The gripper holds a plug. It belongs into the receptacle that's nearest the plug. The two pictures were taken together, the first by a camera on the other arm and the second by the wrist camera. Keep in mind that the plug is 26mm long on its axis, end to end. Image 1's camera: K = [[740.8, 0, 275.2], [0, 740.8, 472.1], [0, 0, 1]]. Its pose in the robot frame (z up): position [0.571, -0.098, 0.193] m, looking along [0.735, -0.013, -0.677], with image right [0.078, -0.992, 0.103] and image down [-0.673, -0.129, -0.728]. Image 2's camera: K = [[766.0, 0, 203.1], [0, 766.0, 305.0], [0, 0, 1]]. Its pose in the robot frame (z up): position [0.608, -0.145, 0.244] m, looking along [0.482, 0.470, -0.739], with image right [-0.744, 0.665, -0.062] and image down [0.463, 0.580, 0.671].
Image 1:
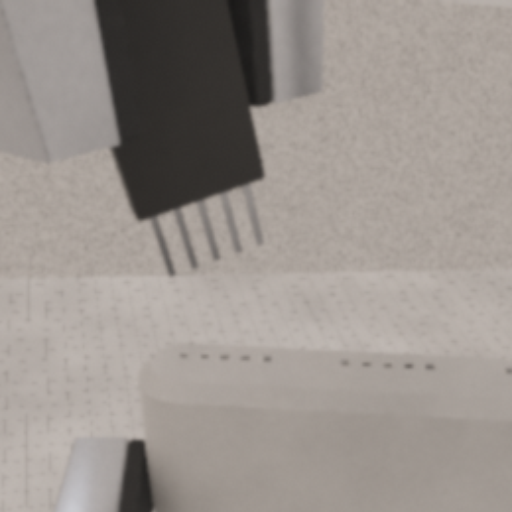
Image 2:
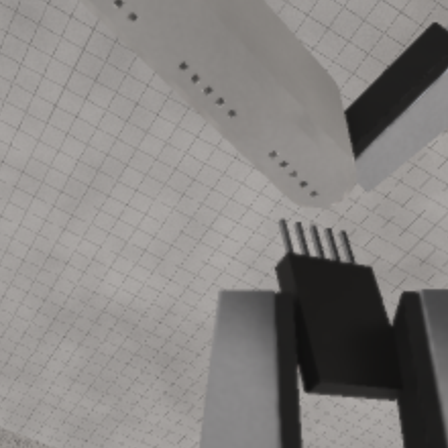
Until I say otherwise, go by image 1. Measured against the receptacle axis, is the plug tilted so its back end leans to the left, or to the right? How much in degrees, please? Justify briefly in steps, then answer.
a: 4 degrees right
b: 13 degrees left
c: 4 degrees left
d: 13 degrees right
Leading end at [216, 259]
20 mm back along its center line: [158, 54]
If it were straight, that would be at [208, 50]
The difference has a component of 50.2 px to the left
At about 11.15 px/mm, that's 50.2 / 11.15 = 4.5 mm
Its back end leans asin(4.5 / 20) = 13° that way, so its leading end points to the right
So: b

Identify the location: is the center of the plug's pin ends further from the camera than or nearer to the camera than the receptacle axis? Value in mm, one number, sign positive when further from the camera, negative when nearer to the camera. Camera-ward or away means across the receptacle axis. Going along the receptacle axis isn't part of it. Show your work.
Image 1: leading end at [216, 259], receptacle at [224, 356]
Image 2: leading end at [312, 226], receptacle at [294, 175]
Let g be the gap along the axis, d the offset away from image 1's camera, and s the offset to the right in image 1
s ≈ -0.5 mm
In image 1 it looks 10.4 mm out along the axis: 0.84 g + 0.55 d = 10.4
In image 2 it looks 1.8 mm across the axis (right is positive): -0.76 d - 0.65 s = 1.8
Solving: g = 13.7 mm, d = -1.9 mm
So: -1.9

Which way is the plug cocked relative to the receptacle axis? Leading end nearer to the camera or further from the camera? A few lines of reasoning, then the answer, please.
If it were straight, the plug would be seen about 64° from end-on
It's seen about 67° from end-on
Its back end leans 67 - 64 = 3° further from the camera, so its leading end points nearer to the camera
So: Nearer

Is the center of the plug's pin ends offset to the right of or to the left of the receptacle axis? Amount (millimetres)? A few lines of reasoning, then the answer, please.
Leading end at [216, 259], receptacle at [224, 356]
Gap along the axis ≈ 13.5 mm
Pushed straight in, it lands at [220, 364]
Its miss has a component of 4.4 px to the left
Scale that way ≈ 8.29 px/mm
Offset = 4.4 / 8.29 = 0.5 mm
So: Left, 0.5 mm

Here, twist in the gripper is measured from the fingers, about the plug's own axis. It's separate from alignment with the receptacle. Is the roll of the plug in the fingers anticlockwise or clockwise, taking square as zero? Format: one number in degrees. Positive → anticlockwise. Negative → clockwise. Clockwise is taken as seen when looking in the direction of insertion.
-26

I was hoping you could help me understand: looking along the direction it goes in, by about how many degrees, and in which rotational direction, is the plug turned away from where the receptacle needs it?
24° counterclockwise

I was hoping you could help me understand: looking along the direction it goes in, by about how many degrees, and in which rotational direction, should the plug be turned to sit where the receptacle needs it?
24° clockwise

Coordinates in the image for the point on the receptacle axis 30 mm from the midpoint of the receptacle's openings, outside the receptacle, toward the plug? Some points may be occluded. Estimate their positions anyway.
[215, 87]

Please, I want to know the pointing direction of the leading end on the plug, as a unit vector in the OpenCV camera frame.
[0.21, 0.74, 0.64]

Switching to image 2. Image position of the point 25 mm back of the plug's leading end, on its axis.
[356, 381]

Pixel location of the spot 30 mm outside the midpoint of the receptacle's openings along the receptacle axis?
[310, 316]

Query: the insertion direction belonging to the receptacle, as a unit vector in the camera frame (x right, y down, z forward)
[0.01, -0.72, 0.69]

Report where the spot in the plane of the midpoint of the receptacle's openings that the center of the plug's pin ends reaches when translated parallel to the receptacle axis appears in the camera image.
[304, 169]

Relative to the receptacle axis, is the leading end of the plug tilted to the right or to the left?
Left

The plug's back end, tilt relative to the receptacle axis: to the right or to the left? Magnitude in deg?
Right, 6 degrees
